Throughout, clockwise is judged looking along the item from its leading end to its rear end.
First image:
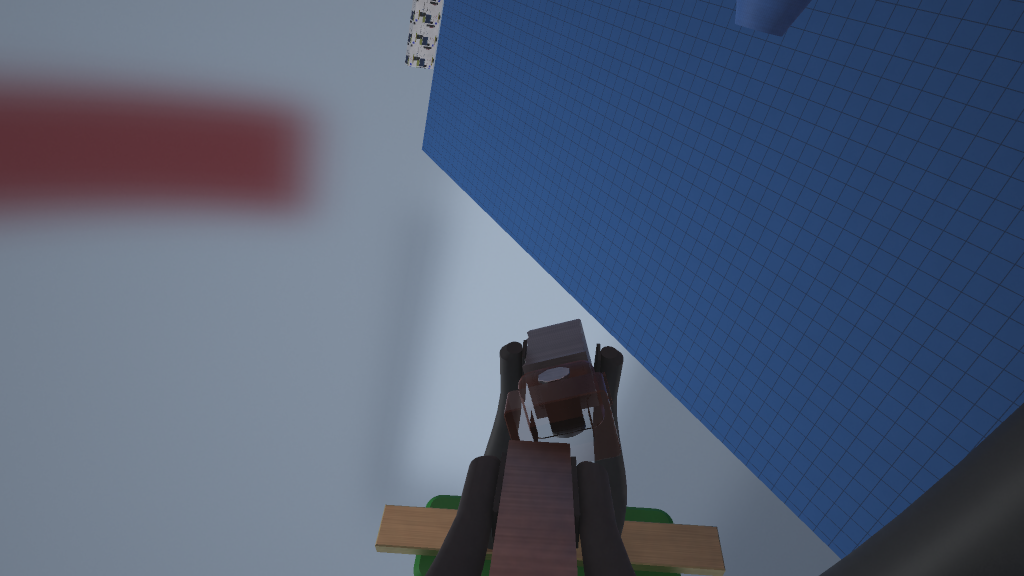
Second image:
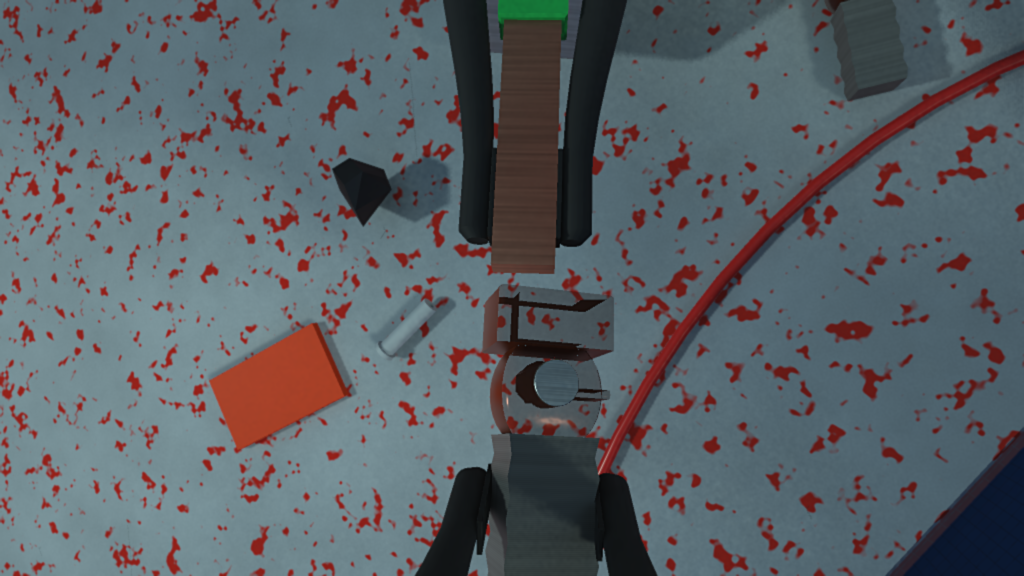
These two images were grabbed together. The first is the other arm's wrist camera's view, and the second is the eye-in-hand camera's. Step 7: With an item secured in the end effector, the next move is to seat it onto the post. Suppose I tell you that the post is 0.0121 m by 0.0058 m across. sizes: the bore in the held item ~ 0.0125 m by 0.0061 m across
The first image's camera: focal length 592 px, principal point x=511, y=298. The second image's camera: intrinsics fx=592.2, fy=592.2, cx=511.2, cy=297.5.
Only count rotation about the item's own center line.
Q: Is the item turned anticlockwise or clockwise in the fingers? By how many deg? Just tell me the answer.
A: Anticlockwise, 17°
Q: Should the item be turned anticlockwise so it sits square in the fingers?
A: No
